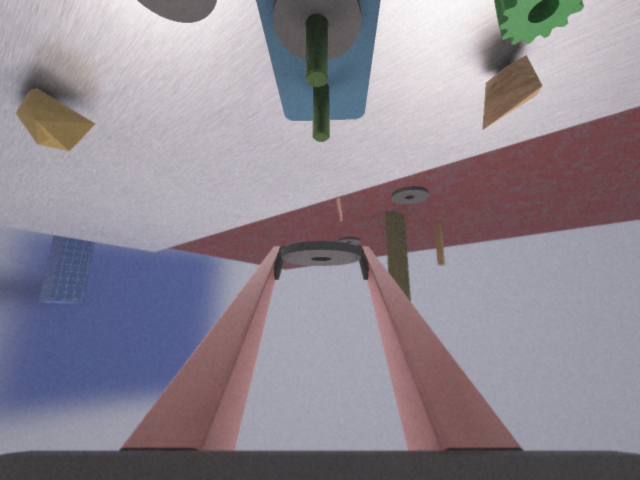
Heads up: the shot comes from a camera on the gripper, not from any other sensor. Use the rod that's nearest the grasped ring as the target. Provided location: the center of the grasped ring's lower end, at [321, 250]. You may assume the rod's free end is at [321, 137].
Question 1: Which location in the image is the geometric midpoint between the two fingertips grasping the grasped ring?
[321, 250]

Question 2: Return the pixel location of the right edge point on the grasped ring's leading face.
[360, 250]

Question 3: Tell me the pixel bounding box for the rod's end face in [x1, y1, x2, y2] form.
[314, 133, 328, 142]

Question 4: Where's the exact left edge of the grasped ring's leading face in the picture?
[282, 250]

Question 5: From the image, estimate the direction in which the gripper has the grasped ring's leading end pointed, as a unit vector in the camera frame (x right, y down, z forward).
[0.00, -0.97, 0.25]

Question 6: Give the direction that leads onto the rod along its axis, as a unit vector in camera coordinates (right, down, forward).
[0.00, -0.97, 0.25]

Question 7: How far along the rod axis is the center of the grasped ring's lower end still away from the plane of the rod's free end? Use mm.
69 mm

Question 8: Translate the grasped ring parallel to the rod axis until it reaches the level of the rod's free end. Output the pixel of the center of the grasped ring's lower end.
[321, 136]

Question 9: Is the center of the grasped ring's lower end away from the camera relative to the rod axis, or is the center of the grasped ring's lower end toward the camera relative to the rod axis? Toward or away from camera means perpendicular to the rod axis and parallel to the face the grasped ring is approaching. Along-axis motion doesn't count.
toward

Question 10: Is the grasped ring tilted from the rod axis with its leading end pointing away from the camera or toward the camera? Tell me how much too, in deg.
0 degrees

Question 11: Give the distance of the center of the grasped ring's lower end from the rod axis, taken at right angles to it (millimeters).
2 mm
